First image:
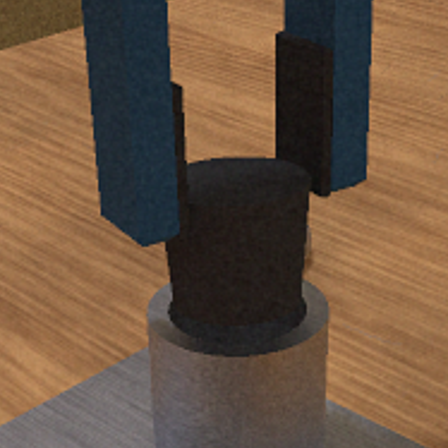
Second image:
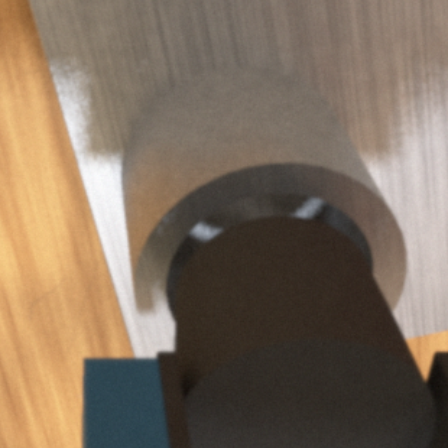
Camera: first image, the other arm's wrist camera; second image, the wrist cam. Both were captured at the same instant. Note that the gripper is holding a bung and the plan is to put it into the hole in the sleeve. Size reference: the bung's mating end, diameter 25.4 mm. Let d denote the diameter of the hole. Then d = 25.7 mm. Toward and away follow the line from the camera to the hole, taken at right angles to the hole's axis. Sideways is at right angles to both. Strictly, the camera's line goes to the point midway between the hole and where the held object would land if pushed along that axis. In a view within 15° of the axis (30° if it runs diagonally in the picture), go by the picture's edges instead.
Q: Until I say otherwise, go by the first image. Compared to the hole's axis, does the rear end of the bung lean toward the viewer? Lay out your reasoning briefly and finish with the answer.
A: If it were straight, the bung would be seen about 61° from end-on
It's seen about 66° from end-on
Its rear end leans 66 - 61 = 5° away from the viewer, so its leading end points toward the viewer
Final answer: No
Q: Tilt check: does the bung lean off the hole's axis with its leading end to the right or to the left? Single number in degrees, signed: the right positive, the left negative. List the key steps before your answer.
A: Leading end at (236, 298)
20 mm back along its center line: (233, 195)
If it were straight, that would be at (235, 199)
The difference has a component of 1.5 px to the left
At about 5.7 px/mm, that's 1.5 / 5.7 = 0.3 mm
Its rear end leans asin(0.3 / 20) = 1° that way, so its leading end points to the right
Final answer: +1
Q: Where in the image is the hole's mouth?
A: (237, 308)
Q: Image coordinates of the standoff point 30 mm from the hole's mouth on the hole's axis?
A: (235, 157)
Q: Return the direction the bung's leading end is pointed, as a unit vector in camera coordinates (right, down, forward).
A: [0.08, 0.88, 0.47]
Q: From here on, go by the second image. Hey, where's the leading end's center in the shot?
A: (272, 294)
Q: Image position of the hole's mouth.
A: (269, 283)
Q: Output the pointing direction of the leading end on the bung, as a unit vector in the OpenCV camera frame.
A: [0.03, -0.61, 0.79]
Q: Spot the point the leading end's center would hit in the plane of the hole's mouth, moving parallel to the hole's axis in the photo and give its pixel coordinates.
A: (268, 284)
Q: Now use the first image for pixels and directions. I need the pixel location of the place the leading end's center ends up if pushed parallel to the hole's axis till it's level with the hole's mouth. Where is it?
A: (236, 308)
